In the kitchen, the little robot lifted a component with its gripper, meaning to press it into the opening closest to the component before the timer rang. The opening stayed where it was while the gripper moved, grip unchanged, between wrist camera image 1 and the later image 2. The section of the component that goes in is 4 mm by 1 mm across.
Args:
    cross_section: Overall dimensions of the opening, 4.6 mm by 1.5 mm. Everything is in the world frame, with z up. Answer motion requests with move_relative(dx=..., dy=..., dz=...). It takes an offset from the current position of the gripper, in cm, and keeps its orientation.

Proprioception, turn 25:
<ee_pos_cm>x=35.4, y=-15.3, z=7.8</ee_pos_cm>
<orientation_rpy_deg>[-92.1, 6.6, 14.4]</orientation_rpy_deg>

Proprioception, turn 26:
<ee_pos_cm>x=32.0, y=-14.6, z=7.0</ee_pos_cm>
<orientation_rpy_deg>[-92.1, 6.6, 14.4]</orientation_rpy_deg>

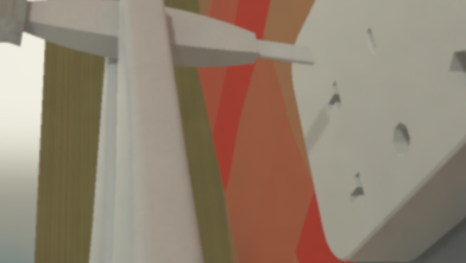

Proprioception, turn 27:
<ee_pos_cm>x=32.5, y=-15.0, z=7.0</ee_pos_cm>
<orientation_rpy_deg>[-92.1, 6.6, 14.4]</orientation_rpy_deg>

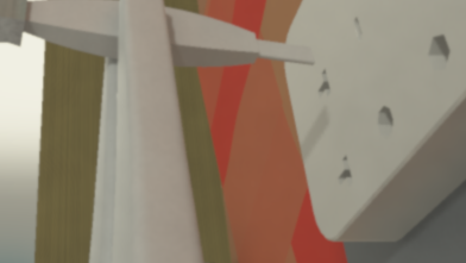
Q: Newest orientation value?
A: [-92.1, 6.6, 14.4]
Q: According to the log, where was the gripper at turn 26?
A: x=32.0, y=-14.6, z=7.0
